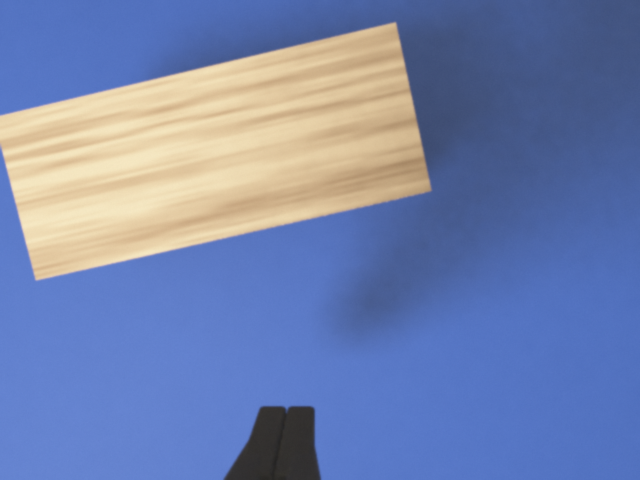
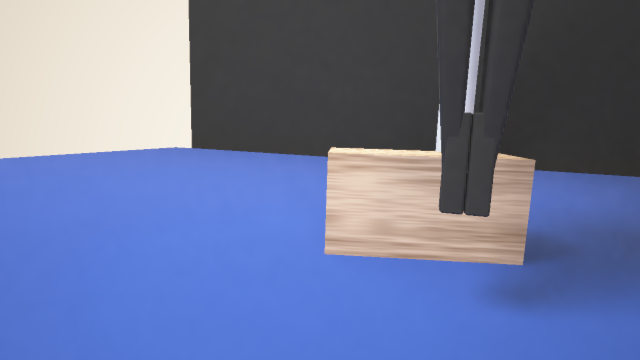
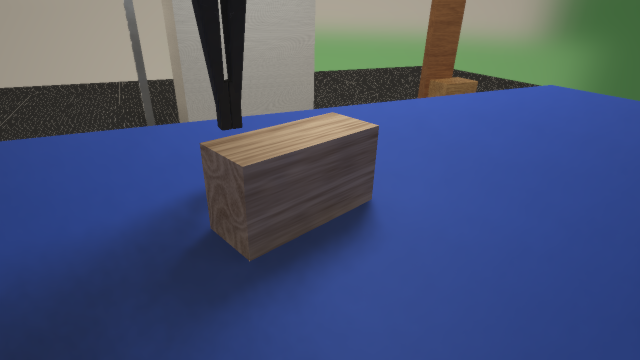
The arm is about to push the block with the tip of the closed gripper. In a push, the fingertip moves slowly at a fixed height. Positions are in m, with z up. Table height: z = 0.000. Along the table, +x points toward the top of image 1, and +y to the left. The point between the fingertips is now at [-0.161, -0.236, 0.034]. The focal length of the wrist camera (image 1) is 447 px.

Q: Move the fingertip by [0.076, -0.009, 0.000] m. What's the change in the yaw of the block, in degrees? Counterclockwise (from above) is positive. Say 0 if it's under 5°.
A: 32

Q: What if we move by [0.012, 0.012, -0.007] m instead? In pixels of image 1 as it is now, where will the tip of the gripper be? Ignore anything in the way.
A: [241, 367]
